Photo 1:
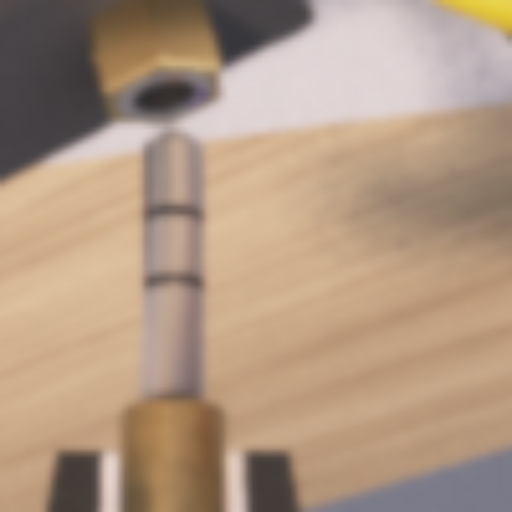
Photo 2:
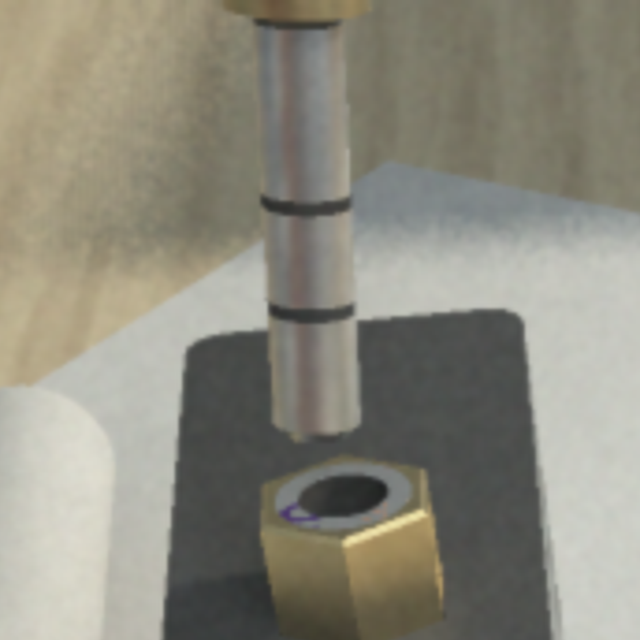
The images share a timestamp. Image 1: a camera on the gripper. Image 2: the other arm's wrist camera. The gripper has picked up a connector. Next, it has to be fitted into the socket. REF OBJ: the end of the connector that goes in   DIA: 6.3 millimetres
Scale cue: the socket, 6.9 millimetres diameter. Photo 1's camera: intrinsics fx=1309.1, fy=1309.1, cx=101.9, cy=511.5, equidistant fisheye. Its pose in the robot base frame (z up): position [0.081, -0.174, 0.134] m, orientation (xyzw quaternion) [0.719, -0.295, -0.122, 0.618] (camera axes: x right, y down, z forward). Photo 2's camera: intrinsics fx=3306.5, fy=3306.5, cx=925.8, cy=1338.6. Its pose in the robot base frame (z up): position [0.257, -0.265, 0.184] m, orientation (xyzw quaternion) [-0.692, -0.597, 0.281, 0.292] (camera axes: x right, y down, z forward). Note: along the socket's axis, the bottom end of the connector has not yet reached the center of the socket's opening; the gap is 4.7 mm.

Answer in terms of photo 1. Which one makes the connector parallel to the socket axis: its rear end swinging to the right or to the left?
right
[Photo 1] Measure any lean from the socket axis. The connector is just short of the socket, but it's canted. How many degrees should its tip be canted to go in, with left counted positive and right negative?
+12°
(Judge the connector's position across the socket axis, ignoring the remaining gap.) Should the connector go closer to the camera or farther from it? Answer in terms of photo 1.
Closer
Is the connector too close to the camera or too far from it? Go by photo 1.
Too far
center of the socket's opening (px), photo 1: [164, 96]
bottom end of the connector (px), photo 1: [173, 140]
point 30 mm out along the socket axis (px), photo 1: [227, 357]
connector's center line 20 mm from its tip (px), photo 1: [173, 317]
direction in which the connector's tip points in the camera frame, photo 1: [0.02, -0.98, 0.20]
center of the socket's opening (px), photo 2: [343, 496]
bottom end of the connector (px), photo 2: [318, 434]
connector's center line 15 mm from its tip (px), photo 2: [307, 227]
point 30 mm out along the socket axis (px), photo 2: [274, 101]
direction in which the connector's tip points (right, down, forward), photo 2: [-0.05, 0.85, 0.52]
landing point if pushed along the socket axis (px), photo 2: [328, 492]
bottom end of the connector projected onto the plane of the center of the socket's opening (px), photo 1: [164, 102]
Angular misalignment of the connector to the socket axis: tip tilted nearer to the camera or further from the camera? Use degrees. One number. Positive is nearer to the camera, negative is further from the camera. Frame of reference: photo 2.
10
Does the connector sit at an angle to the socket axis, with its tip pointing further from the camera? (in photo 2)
no
